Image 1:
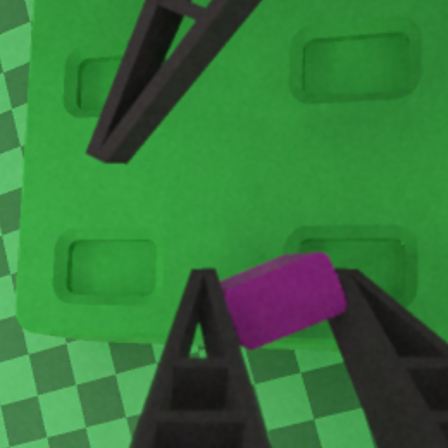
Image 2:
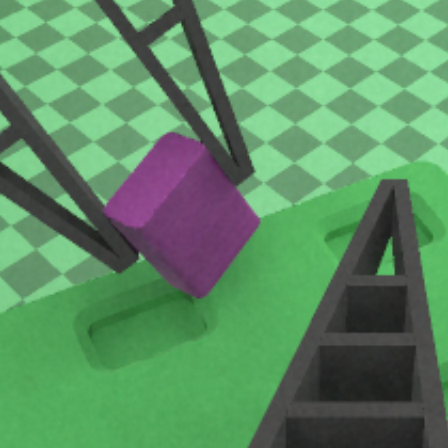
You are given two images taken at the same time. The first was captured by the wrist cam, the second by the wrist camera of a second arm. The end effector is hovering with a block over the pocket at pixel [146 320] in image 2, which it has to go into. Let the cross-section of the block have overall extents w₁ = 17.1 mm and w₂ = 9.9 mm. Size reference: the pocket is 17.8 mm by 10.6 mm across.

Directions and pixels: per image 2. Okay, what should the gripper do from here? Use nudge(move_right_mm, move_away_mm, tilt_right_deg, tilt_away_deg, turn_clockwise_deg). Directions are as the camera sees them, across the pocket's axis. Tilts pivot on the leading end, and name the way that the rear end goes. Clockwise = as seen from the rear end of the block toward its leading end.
nudge(-12.5, -9.4, 24, 0, 24)

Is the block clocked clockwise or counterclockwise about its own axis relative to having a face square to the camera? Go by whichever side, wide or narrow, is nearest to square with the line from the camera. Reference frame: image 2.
Counterclockwise

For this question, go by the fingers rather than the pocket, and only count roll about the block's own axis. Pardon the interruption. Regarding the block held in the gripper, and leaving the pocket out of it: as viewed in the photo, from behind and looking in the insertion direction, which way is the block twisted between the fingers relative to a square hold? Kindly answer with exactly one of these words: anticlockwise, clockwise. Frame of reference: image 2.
anticlockwise
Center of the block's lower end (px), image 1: (256, 297)
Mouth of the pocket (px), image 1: (348, 267)
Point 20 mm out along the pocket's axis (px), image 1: (335, 250)
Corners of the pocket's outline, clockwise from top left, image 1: (295, 237), (405, 236), (404, 299), (294, 297)
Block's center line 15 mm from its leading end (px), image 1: (277, 299)
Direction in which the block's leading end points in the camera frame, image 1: [0.00, -0.01, 1.00]
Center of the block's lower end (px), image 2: (214, 251)
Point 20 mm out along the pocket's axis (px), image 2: (130, 236)
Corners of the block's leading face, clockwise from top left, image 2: (224, 203), (264, 219), (203, 302), (164, 282)
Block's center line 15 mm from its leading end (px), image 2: (170, 198)
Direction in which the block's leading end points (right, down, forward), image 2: [0.38, 0.59, 0.71]
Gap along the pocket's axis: 3.7 mm
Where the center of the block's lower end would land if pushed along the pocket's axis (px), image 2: (215, 265)
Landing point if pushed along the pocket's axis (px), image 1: (260, 299)
